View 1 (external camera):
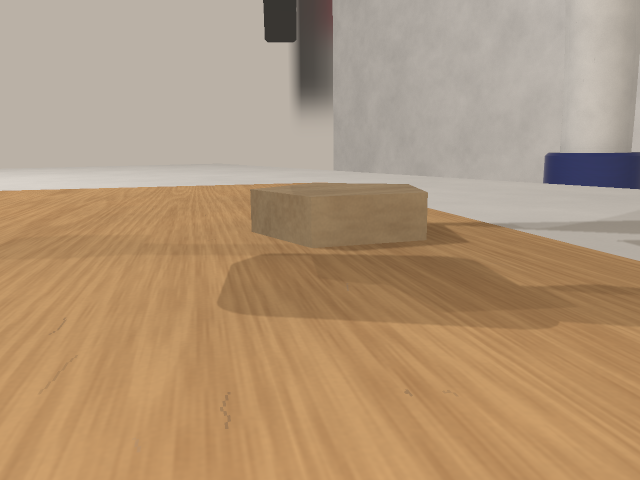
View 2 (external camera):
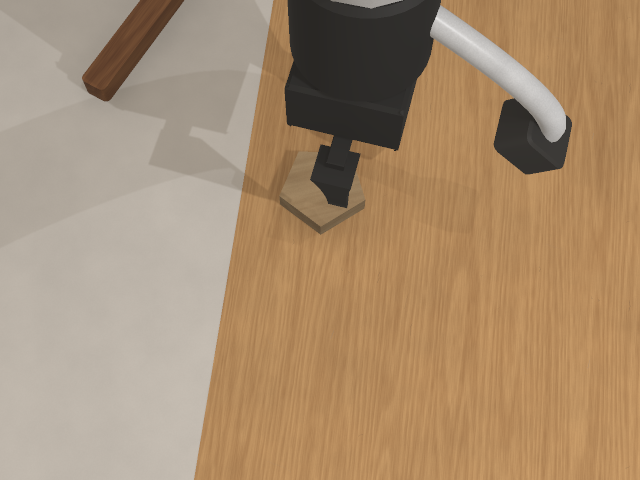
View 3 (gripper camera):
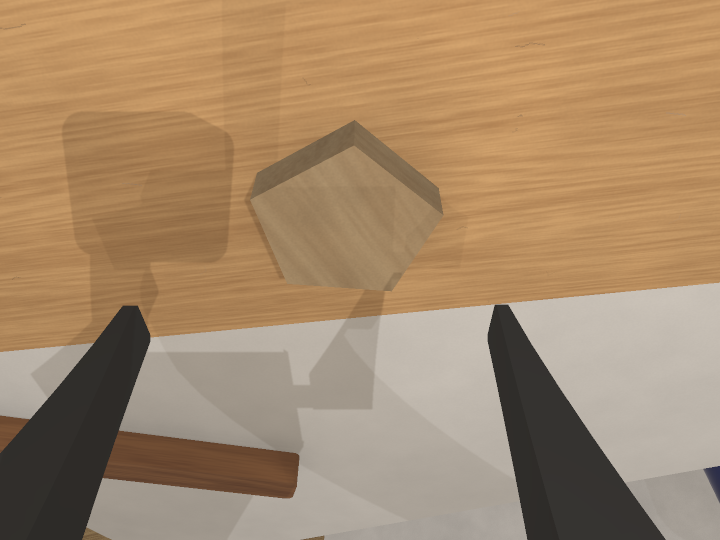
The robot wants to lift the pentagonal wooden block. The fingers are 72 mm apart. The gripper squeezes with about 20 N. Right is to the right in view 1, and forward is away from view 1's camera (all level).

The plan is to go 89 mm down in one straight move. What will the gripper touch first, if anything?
The table
